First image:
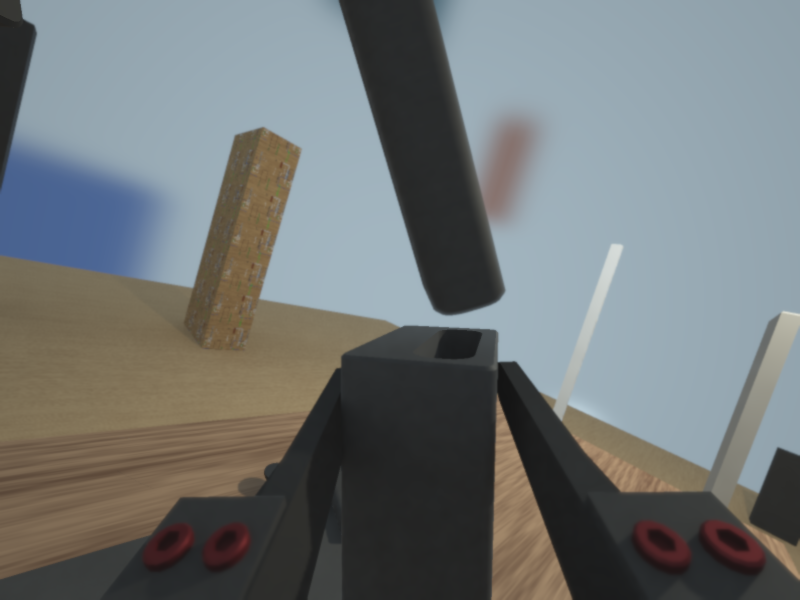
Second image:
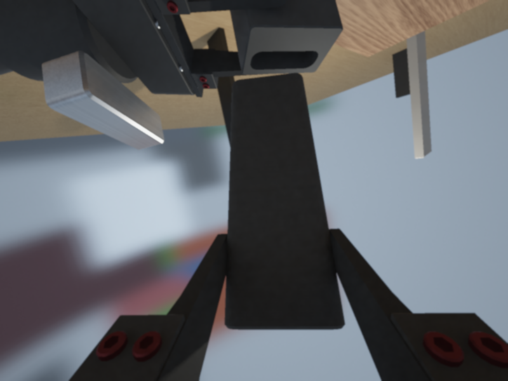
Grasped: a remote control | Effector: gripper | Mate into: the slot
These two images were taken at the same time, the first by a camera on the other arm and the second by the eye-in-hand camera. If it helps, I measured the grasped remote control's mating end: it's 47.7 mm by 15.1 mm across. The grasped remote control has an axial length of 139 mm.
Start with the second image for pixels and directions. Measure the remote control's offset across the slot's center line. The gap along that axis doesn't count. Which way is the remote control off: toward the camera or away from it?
Toward the camera, 4.1 mm.
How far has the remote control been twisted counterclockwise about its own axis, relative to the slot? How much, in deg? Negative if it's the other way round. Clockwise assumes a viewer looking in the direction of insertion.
16
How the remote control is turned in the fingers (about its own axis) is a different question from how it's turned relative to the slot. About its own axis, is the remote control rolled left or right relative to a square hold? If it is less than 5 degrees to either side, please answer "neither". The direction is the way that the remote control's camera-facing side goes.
neither
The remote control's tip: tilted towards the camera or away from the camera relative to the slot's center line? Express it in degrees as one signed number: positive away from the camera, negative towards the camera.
18
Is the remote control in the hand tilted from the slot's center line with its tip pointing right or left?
Right
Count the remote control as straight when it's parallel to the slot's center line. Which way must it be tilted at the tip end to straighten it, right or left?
left
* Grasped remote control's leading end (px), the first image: (456, 291)
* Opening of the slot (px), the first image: (453, 340)
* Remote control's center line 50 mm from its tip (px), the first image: (400, 90)
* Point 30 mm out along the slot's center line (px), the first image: (454, 244)
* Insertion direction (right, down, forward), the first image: [-0.01, 1.00, 0.06]
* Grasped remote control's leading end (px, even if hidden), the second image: (267, 85)
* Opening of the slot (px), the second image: (284, 60)
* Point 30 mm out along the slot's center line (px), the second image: (293, 100)
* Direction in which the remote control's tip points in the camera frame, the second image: [-0.02, -0.91, 0.41]
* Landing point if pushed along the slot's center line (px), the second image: (262, 64)
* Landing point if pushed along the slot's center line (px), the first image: (455, 351)
